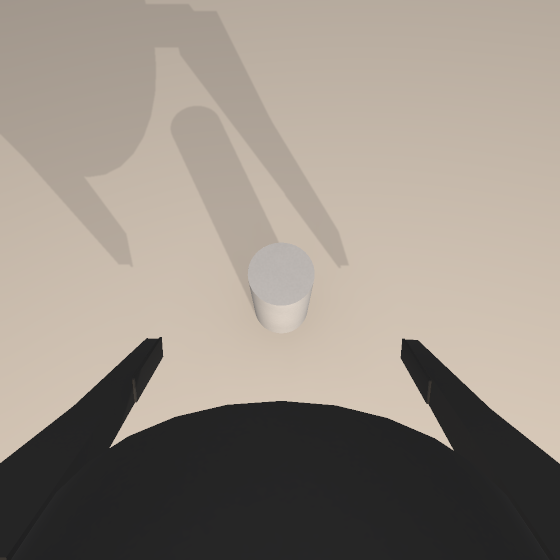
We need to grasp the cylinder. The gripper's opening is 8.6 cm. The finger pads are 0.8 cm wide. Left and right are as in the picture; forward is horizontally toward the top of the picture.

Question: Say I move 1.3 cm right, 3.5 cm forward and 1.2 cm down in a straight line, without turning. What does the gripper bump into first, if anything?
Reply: Nothing
